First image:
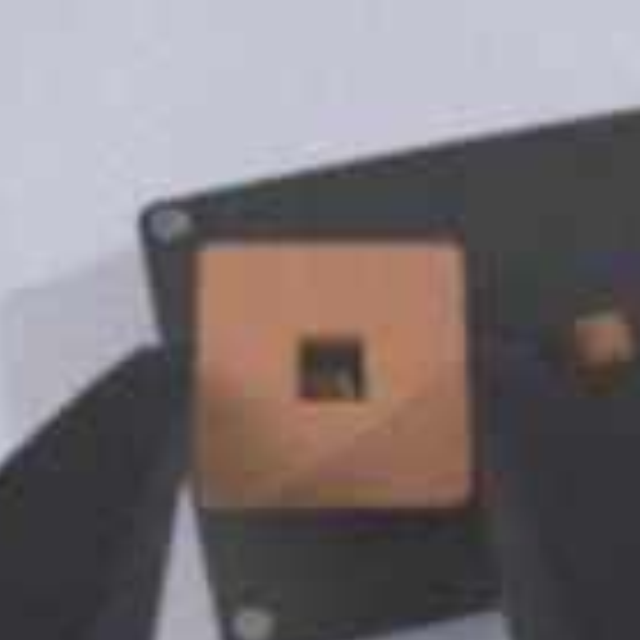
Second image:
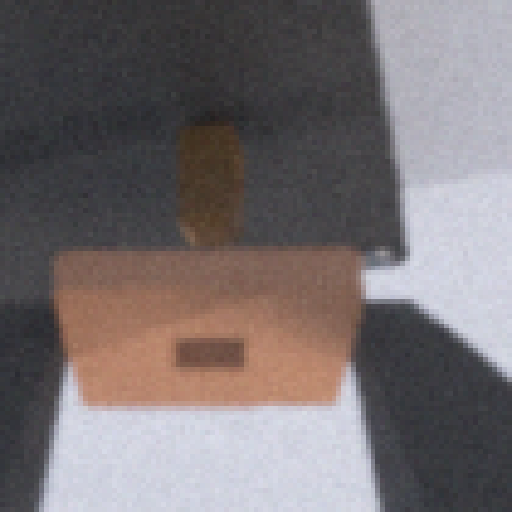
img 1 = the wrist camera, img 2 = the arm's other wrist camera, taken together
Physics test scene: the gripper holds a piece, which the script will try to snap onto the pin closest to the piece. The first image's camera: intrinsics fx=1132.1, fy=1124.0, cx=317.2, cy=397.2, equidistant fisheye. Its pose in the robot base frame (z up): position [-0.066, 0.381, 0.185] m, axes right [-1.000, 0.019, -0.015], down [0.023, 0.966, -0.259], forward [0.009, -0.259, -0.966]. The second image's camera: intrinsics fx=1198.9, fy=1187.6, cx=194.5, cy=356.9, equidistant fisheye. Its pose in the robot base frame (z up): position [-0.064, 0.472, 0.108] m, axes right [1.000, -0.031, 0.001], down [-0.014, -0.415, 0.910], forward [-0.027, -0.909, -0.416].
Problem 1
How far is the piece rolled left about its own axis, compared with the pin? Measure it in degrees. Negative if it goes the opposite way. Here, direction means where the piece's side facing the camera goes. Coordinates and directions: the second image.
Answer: -13

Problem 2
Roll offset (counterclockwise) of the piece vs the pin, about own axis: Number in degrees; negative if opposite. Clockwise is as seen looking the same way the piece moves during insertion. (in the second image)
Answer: -13

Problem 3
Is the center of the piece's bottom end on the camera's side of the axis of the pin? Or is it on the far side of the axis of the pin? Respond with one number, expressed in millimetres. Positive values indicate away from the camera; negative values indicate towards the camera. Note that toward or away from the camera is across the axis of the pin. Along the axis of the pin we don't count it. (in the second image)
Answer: -0.9

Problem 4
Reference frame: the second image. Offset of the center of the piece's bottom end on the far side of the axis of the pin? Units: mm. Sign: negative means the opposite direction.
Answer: -0.9

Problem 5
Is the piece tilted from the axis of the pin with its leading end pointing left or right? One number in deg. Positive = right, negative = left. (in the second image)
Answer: 0

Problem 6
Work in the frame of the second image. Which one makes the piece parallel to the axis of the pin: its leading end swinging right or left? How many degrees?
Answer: 0°
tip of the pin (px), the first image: [328, 396]
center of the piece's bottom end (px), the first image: [331, 378]
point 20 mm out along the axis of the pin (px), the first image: [327, 354]
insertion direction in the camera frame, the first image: [0.02, 0.26, 0.97]
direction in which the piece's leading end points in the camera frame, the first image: [0.02, 0.26, 0.97]
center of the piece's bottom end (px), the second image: [209, 318]
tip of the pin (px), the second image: [211, 237]
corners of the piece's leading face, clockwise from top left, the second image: [53, 250], [363, 247], [335, 372], [83, 375]
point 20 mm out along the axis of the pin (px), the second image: [212, 380]
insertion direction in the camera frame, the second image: [0.00, -0.91, 0.42]
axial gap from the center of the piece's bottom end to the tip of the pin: 12.0 mm
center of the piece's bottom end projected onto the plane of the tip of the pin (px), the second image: [208, 234]
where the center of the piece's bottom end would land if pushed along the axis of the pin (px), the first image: [331, 402]
